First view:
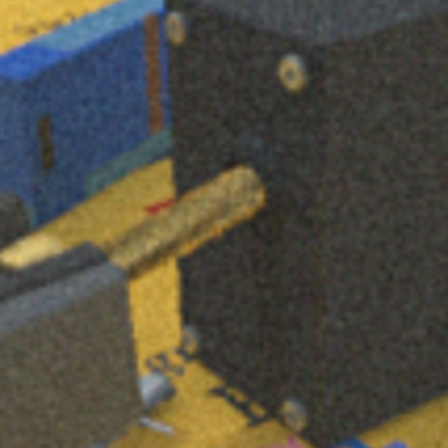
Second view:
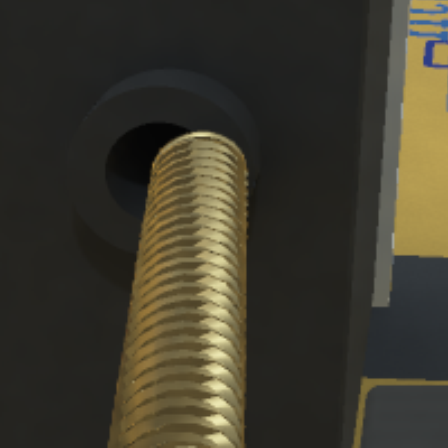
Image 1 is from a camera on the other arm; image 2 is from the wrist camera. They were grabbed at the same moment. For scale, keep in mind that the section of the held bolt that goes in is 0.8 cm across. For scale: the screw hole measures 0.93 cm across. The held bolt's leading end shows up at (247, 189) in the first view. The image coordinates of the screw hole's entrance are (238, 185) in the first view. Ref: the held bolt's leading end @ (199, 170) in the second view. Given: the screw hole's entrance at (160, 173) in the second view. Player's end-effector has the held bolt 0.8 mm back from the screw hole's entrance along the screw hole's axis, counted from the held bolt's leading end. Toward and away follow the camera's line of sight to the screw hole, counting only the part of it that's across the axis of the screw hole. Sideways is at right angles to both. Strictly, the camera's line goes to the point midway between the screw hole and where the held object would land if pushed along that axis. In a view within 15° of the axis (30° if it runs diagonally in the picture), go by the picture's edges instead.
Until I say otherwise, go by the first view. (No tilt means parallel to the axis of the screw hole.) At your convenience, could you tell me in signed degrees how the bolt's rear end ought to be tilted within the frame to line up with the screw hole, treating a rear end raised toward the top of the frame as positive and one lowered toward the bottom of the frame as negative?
+8°

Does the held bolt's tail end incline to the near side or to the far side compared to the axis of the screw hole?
Near side

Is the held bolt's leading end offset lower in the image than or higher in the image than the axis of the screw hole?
Lower

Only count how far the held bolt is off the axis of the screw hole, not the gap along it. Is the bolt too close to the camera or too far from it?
Too close
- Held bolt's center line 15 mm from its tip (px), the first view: (183, 225)
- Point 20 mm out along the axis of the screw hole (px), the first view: (138, 219)
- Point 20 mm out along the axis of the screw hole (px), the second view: (83, 317)
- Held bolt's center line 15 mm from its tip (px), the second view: (190, 284)
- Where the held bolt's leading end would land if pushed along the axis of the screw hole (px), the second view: (201, 165)
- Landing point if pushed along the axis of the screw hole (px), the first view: (251, 187)
